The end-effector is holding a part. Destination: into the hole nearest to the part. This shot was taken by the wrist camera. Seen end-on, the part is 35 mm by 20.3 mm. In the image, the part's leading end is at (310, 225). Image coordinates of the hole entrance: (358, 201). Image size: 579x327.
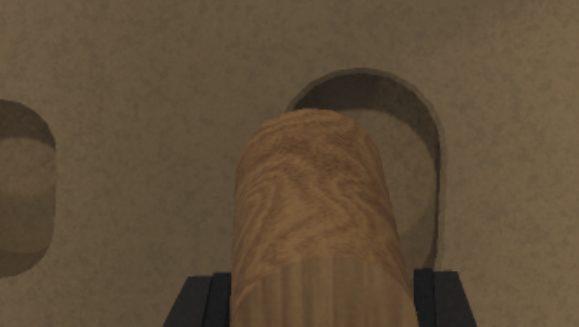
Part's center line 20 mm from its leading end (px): (317, 306)
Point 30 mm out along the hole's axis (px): (352, 262)
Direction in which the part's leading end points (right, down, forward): [-0.12, -0.24, 0.96]
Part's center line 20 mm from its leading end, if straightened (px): (299, 272)

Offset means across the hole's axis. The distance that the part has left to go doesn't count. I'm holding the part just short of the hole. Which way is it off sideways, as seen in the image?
Left.

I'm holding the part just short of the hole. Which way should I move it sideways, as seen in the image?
Right.

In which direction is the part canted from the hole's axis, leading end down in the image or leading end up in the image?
Up

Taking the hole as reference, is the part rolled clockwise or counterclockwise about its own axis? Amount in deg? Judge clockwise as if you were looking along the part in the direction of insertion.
Counterclockwise, 3 degrees

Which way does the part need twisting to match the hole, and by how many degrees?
Clockwise, 3°

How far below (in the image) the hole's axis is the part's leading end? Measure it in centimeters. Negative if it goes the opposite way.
-0.21

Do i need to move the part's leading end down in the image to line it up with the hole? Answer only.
Yes
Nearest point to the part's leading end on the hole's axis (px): (354, 241)
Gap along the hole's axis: 2.05 cm

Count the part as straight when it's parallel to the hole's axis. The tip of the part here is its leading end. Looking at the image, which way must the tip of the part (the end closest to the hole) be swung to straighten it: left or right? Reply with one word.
right

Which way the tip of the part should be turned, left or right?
It should be turned to the right.
